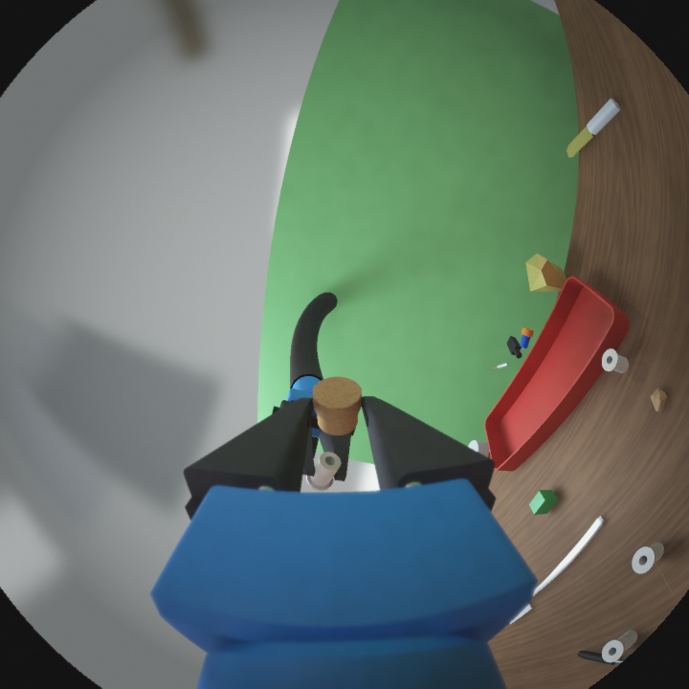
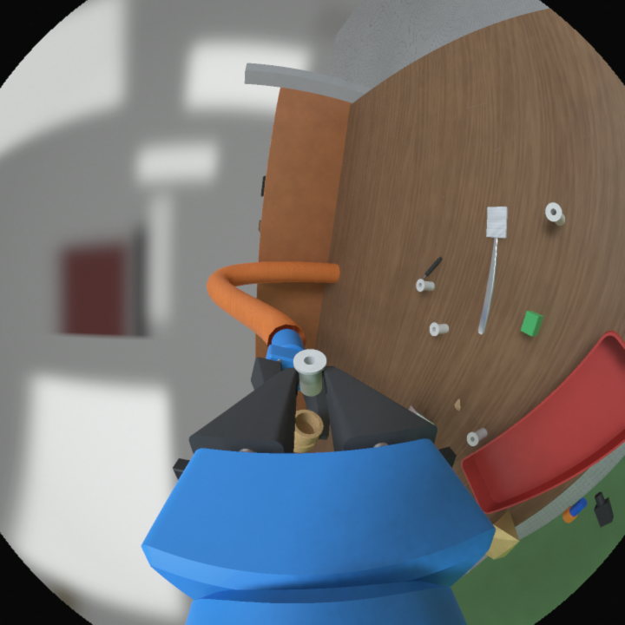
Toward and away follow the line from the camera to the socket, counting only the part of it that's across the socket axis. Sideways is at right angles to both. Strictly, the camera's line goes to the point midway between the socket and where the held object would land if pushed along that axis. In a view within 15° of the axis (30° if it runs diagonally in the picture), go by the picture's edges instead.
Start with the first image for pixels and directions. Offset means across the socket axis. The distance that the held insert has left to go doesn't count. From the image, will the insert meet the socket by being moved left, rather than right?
No
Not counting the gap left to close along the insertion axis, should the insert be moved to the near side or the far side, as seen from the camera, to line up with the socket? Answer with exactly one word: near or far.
far
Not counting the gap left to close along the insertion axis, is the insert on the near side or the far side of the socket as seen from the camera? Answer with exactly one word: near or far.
near
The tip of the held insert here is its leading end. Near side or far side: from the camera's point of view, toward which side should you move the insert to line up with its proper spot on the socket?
Far side
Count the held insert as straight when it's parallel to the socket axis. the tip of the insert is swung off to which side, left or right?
right
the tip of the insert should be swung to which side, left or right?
left
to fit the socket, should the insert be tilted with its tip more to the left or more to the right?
left
